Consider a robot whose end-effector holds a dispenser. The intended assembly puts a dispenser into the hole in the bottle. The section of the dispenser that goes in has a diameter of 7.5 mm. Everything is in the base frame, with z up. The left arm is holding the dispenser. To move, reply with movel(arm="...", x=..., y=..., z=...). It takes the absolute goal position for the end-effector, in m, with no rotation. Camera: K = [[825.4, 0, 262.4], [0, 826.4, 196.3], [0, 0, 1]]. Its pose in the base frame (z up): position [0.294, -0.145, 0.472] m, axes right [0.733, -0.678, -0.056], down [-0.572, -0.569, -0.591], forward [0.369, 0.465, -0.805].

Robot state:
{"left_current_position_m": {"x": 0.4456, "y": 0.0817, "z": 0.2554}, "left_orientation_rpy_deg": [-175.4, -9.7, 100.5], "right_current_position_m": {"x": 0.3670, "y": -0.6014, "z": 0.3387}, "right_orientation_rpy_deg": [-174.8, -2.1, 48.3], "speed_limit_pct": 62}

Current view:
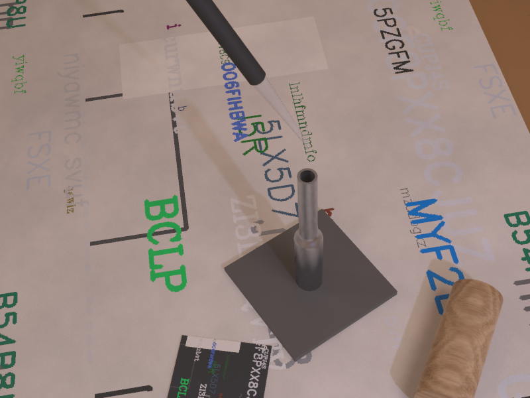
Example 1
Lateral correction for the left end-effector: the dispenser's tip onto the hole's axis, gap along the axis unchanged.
movel(arm="left", x=0.4447, y=0.0828, z=0.2554)
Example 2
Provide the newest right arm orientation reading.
[-174.8, -2.1, 48.3]
